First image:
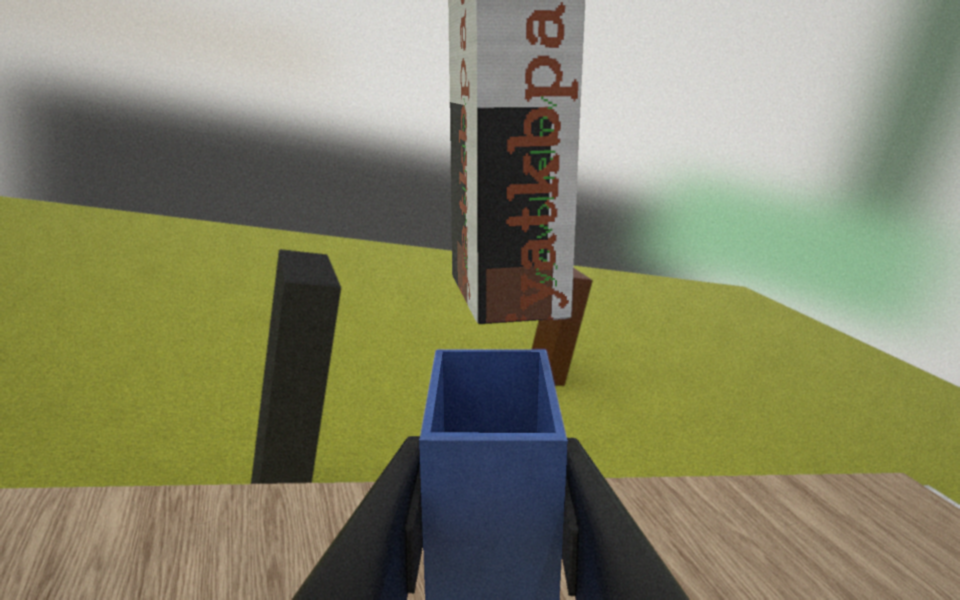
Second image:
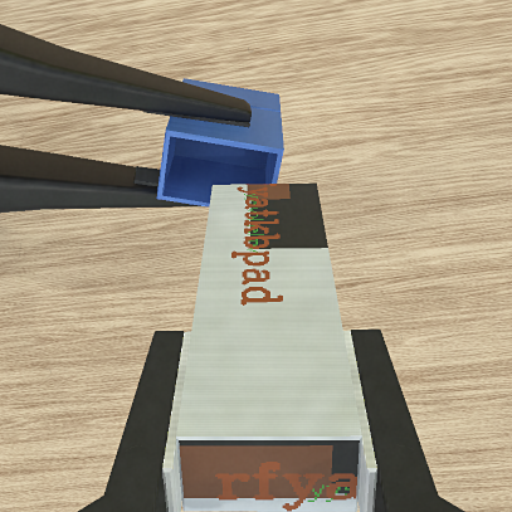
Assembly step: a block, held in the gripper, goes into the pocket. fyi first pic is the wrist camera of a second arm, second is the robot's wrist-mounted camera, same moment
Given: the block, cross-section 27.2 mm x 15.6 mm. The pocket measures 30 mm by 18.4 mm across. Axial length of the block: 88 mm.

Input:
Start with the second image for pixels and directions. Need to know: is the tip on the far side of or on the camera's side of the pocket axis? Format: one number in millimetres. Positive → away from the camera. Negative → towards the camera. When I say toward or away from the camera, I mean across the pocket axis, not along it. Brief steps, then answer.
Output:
The second image: tip at (264, 209), pocket at (219, 175)
The first image: tip at (505, 296), pocket at (491, 386)
Let g be the gap along the axis, d the offset away from the second image's camera, and s the offset to the right in the second image
s ≈ 13.0 mm
In the second image it looks 7.6 mm out along the axis: 0.42 g + 0.91 d - 0.07 s = 7.6
In the first image it looks 16.3 mm out along the axis: 0.9 g + 0.06 d + 0.44 s = 16.3
Solving: g = 11.5 mm, d = 4.1 mm
Answer: 4.1
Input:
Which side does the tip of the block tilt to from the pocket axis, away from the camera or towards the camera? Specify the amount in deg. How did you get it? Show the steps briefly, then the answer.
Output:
If it were straight, the block would be seen about 27° from end-on
It's seen about 27° from end-on
Its back end leans 27 - 27 = 0°
Answer: 0°
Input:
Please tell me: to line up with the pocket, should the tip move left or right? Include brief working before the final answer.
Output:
Tip at (264, 209), pocket at (219, 175)
Gap along the axis ≈ 11.6 mm
Pushed straight in, it lands at (264, 191)
Its miss has a component of 46.4 px right
Scale that way ≈ 3.56 px/mm
Offset = 46.4 / 3.56 = 13.0 mm
Answer: left
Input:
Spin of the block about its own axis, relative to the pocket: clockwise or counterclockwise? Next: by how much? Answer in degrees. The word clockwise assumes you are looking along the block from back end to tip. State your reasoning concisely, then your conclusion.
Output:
Across its tip, its midline runs from (214, 210) to (316, 209)
Matched to the pocket, that would run from (214, 201) to (315, 217)
So it's rolled about 11° counterclockwise
Answer: 11° counterclockwise
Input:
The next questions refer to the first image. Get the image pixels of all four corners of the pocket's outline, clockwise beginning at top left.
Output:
(442, 351), (539, 351), (556, 433), (430, 432)
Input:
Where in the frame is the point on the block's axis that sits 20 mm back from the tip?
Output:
(507, 186)
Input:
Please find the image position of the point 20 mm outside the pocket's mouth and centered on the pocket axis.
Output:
(492, 272)
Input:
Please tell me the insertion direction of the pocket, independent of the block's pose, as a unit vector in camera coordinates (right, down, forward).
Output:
[0.00, 0.95, 0.32]
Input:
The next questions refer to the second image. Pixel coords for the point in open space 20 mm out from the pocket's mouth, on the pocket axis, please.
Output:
(214, 207)
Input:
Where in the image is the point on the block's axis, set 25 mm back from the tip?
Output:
(265, 259)
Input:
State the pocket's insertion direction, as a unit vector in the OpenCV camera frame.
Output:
[0.03, -0.42, 0.91]
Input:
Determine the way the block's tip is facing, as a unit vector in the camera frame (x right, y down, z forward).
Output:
[0.03, -0.42, 0.91]
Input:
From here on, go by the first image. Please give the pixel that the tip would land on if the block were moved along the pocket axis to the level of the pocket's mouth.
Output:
(505, 354)
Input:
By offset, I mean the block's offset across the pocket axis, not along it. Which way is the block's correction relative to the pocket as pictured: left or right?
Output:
Left
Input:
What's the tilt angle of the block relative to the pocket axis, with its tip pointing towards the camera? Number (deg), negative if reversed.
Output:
0
